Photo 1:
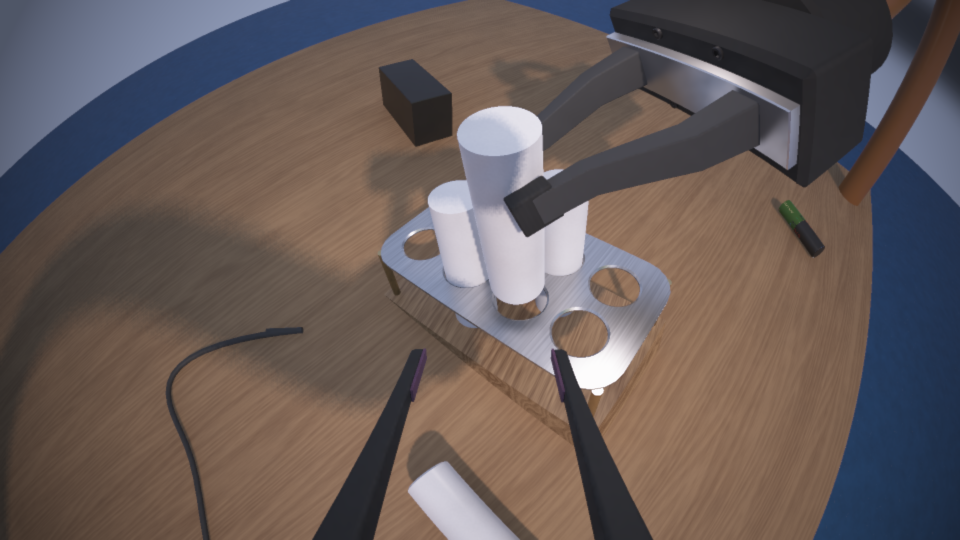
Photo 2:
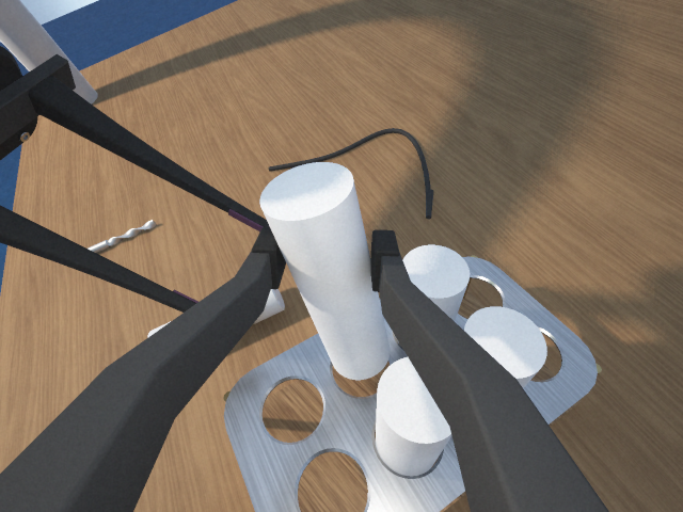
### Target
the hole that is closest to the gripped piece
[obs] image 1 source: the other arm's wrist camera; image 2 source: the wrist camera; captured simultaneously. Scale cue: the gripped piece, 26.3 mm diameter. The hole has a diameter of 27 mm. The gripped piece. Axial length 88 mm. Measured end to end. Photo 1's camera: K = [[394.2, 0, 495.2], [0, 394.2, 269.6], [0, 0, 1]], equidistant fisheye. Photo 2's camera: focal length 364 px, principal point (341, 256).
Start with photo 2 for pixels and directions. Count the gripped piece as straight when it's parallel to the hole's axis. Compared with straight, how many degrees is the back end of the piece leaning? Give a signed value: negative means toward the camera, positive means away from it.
+5°

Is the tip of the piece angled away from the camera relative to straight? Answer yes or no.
no

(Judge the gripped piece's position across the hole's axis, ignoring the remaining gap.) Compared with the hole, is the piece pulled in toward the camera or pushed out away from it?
Pushed out

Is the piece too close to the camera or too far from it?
Too far
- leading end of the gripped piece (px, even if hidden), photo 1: (517, 281)
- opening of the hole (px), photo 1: (520, 297)
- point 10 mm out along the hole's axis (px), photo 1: (519, 284)
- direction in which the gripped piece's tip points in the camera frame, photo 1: [0.11, 0.55, 0.83]
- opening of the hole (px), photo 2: (360, 366)
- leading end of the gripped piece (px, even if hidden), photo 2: (360, 352)
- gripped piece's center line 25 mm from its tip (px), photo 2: (349, 320)
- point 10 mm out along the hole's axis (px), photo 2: (360, 357)
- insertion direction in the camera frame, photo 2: [0.06, 0.64, 0.76]
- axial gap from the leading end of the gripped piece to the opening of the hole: 12.8 mm
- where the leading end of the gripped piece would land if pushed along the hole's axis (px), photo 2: (361, 364)
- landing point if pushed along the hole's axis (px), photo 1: (518, 298)

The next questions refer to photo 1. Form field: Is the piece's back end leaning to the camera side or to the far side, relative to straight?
The back end leans 9° to the camera side.

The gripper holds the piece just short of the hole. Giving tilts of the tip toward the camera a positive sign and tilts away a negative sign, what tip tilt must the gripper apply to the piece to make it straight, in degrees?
+9°

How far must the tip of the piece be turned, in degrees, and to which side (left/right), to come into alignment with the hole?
2 degrees, left

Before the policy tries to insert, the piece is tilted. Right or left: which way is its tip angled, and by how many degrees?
Right, 2 degrees
